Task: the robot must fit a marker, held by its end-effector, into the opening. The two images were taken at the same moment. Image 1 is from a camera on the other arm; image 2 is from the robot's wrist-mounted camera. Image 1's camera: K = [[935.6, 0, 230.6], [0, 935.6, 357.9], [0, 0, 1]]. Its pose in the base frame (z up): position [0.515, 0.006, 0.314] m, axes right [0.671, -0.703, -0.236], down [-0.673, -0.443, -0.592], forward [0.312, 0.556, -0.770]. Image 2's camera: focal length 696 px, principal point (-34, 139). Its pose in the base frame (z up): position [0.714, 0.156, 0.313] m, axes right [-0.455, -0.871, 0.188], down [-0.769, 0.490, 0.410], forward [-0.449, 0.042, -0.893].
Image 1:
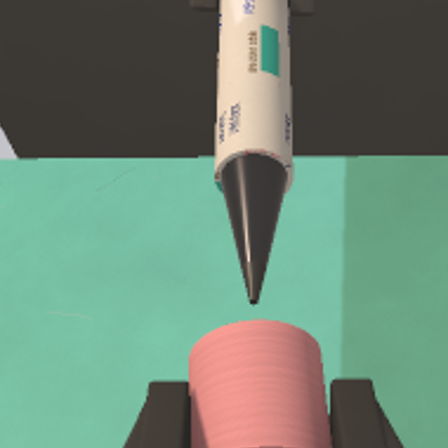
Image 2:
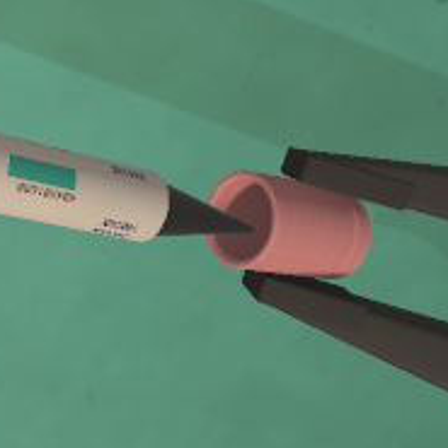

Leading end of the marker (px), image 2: (251, 230)
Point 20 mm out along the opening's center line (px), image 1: (249, 280)
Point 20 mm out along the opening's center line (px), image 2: (178, 209)
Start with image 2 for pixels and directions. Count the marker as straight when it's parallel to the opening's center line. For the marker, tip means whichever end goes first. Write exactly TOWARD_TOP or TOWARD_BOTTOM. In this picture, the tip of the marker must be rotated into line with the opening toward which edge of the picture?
TOWARD_TOP
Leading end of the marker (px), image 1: (253, 302)
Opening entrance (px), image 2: (237, 218)
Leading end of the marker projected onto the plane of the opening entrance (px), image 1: (255, 325)
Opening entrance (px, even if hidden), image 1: (254, 357)
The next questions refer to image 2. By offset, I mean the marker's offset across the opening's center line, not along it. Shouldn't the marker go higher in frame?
Yes
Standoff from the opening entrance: 6 mm
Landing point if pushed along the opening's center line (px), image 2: (267, 232)
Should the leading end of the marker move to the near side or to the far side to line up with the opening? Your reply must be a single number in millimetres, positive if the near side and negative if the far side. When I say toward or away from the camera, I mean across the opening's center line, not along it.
-11
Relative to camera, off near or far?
Near
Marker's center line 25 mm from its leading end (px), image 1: (253, 207)
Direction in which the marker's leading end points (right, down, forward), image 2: [0.91, 0.22, 0.37]
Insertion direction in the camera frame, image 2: [0.92, 0.16, 0.36]
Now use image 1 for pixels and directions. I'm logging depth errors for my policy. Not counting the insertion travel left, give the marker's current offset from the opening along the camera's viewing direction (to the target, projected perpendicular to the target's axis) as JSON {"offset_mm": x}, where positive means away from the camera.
{"offset_mm": -11}
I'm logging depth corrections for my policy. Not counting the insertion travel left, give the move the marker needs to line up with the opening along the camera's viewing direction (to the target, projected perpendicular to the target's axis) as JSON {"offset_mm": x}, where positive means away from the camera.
{"offset_mm": 11}
